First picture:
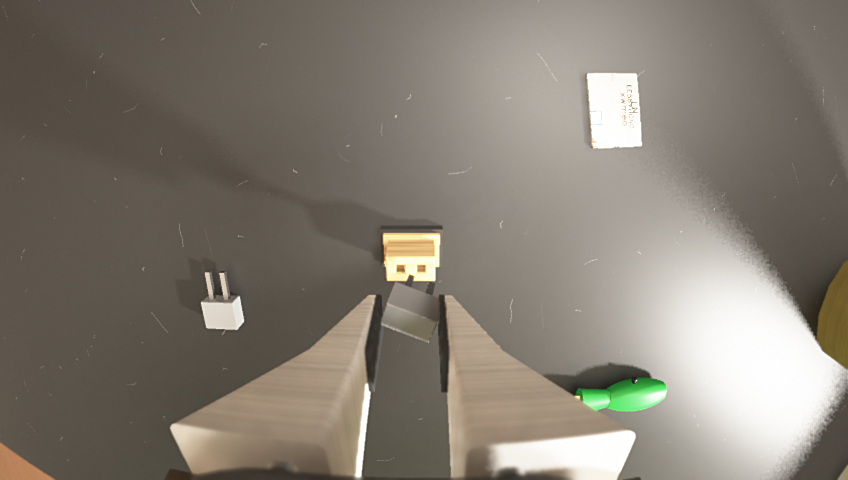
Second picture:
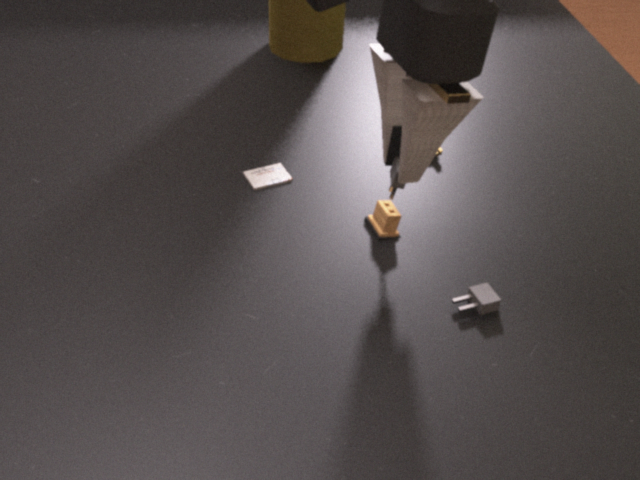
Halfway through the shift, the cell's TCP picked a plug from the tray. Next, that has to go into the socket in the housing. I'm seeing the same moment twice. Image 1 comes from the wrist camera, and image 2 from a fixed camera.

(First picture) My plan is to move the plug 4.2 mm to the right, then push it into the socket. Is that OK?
No. That move goes the wrong way. Swing the plug's back end 9° to the right and 2° further from the camera, pivoting on its tip. Roll it 19° anticlockwise, as seen from its back end. Move the plug 4.2 mm to the left. Then slide it straight in.

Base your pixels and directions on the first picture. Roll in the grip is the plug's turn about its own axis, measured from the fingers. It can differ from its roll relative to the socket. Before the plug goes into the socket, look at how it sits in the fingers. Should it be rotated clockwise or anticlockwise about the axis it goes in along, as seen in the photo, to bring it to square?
It should be rotated anticlockwise.

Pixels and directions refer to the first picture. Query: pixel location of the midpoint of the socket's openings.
(410, 269)

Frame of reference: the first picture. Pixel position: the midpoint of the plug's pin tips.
(421, 281)

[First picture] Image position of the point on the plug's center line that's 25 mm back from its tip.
(409, 319)

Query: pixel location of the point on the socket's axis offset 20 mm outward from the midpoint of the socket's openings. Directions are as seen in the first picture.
(409, 298)

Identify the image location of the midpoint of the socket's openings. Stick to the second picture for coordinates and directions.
(389, 207)

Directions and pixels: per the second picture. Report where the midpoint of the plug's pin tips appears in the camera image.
(390, 194)

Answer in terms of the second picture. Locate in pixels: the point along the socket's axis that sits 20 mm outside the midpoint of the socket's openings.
(397, 184)

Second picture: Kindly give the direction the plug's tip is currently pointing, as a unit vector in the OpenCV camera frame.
[-0.23, 0.69, 0.68]

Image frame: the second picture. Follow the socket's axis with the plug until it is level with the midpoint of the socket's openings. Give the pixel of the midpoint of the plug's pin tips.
(387, 204)

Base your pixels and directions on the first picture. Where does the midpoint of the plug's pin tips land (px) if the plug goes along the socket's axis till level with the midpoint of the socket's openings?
(421, 269)

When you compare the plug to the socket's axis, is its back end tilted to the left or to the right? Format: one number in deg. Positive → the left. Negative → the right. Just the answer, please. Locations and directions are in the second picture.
-3

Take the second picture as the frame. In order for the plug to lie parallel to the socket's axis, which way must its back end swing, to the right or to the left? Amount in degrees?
left, 3°
